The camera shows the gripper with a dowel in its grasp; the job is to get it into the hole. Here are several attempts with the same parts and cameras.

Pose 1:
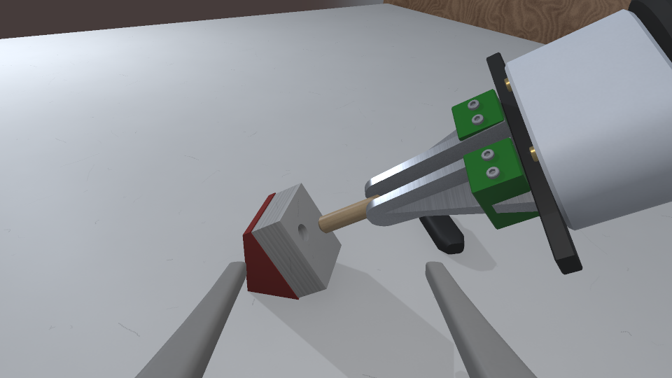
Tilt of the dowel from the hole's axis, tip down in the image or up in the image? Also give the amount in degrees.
0°
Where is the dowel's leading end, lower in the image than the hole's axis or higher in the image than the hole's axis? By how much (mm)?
0 mm

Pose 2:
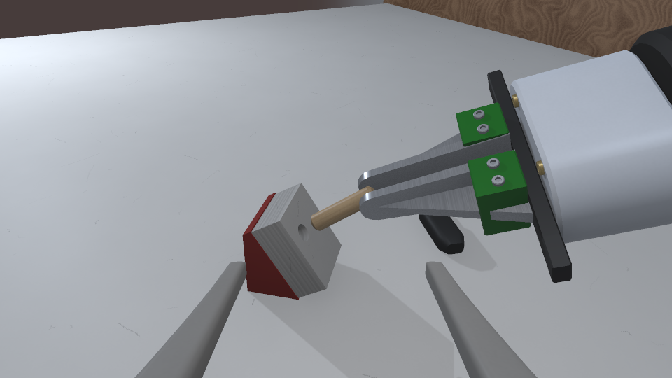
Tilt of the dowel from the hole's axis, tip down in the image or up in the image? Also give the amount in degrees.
down, 6°
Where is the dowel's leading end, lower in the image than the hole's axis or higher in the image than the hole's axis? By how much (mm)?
higher, 2 mm
